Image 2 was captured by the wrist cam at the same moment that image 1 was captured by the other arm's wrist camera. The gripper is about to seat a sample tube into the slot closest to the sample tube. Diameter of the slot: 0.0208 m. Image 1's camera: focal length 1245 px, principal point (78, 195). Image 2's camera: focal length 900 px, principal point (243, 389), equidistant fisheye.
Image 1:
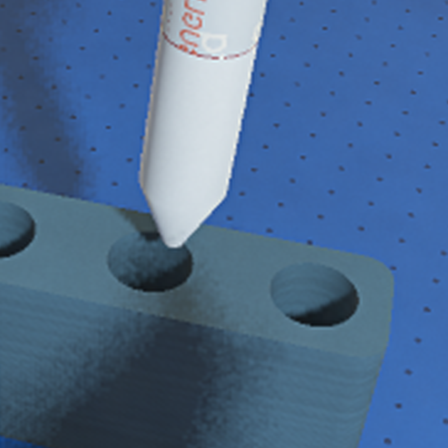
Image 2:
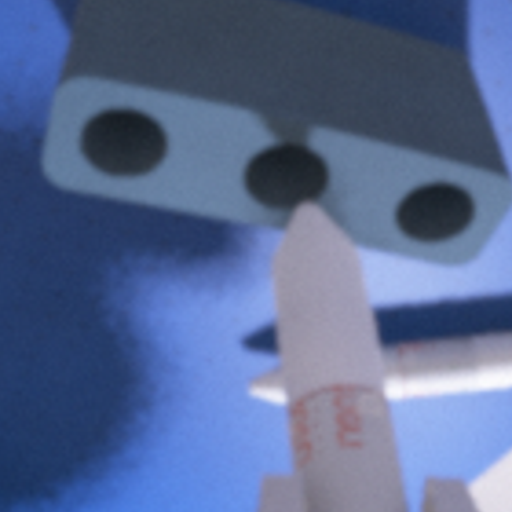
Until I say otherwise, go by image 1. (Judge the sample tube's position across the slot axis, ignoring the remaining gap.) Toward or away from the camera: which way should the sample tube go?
Away from the camera

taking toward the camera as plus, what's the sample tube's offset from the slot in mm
+2 mm

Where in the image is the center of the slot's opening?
(150, 260)

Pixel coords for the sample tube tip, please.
(172, 239)

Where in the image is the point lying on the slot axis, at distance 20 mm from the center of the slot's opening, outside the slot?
(156, 198)

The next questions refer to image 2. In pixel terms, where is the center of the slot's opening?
(286, 177)

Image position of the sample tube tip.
(307, 210)

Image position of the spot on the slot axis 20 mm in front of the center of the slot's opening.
(290, 235)

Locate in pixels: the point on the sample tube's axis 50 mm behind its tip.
(334, 382)

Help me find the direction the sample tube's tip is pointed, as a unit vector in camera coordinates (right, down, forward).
[-0.06, -0.80, 0.60]

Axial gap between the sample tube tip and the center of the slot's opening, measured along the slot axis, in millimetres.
9 mm

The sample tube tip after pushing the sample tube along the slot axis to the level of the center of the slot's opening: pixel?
(304, 185)

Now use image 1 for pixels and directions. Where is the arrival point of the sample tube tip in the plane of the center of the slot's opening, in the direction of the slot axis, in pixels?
(169, 267)
